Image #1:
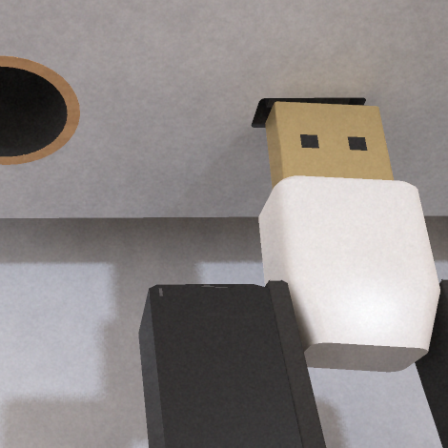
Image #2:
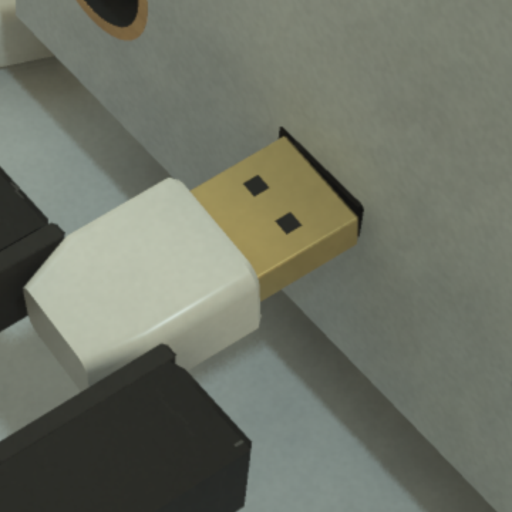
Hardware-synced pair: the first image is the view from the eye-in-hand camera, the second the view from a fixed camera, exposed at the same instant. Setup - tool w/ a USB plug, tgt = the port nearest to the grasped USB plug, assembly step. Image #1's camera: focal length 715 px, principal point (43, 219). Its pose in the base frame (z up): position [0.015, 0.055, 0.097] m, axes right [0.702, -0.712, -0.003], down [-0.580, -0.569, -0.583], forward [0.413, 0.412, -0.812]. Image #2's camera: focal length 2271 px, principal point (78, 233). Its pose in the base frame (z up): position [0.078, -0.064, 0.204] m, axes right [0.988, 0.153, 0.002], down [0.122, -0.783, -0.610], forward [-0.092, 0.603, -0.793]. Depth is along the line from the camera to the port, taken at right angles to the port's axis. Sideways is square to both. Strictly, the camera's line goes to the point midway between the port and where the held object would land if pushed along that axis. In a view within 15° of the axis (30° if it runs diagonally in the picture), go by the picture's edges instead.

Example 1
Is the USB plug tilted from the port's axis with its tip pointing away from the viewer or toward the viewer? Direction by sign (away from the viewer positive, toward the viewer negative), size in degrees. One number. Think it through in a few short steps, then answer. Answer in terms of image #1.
Tip at (320, 114)
20 mm back along its center line: (344, 266)
If it were straight, that would be at (365, 256)
The difference has a component of 6.3 px away from the viewer
At about 4.79 px/mm, that's 6.3 / 4.79 = 1.3 mm
Its tail end leans asin(1.3 / 20) = 4° that way, so its tip points toward the viewer
Final answer: -4
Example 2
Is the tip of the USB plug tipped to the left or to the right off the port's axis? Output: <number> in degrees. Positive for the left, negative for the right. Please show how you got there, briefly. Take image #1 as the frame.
Tip at (320, 114)
20 mm back along its center line: (344, 266)
If it were straight, that would be at (365, 256)
The difference has a component of 23.3 px to the left
At about 10.42 px/mm, that's 23.3 / 10.42 = 2.2 mm
Its tail end leans asin(2.2 / 20) = 6° that way, so its tip points to the right
Final answer: -6
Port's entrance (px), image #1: (307, 113)
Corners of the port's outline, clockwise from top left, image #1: (260, 98), (367, 97), (352, 127), (250, 127)
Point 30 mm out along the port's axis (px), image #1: (376, 341)
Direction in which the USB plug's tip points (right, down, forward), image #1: [0.06, -0.87, 0.49]
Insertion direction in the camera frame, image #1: [0.00, -0.81, 0.58]
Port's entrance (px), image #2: (319, 181)
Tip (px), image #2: (321, 188)
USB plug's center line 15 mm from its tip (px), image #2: (191, 265)
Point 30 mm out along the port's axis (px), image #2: (66, 331)
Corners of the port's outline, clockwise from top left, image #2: (279, 123), (364, 206), (359, 239), (276, 157)
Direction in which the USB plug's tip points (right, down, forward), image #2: [0.84, -0.49, 0.24]
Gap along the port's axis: 0.8 mm
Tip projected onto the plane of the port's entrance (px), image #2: (327, 185)
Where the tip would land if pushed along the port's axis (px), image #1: (318, 109)
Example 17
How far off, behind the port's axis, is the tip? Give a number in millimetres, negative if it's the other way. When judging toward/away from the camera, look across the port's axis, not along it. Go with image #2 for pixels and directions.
-1.1
